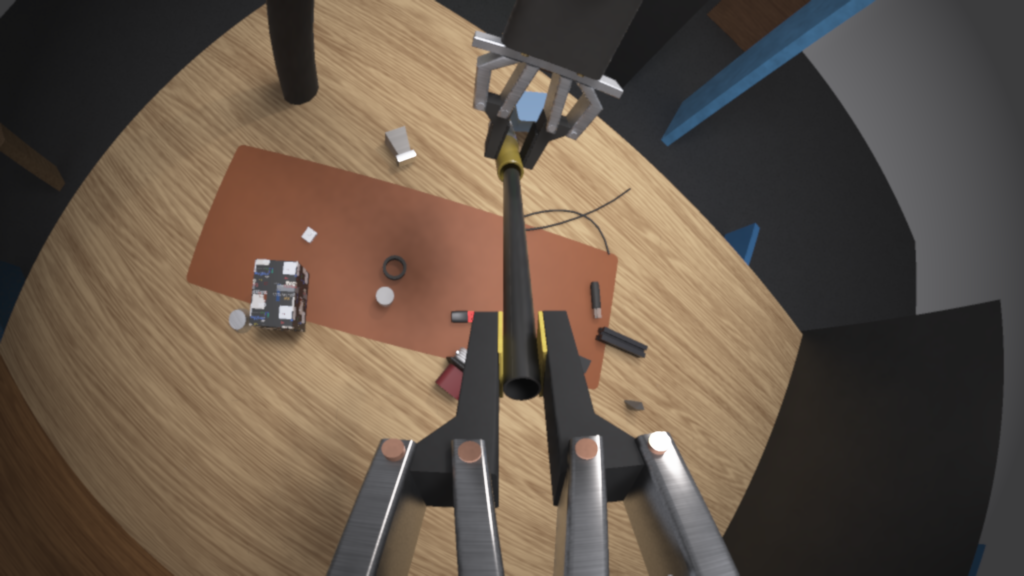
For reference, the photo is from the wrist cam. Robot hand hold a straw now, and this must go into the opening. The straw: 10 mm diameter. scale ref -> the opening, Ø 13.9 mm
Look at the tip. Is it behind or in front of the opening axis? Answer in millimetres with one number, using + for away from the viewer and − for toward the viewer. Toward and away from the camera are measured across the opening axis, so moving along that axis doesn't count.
-0.5

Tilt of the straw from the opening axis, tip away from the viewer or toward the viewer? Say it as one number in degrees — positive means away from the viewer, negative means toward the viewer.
8

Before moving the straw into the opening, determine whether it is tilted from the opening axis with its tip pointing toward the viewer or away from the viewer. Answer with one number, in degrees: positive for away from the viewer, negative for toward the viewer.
8

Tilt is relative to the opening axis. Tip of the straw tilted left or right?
Right

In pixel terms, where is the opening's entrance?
[510, 172]

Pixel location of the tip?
[511, 176]

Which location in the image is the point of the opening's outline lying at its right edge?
[521, 170]

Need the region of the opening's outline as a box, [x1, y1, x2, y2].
[499, 162, 521, 182]

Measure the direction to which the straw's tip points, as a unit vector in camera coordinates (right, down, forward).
[-0.02, -0.58, 0.81]

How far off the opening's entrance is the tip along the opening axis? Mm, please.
5.5 mm

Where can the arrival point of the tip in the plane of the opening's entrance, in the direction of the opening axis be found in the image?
[510, 172]

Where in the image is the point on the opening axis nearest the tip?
[511, 176]
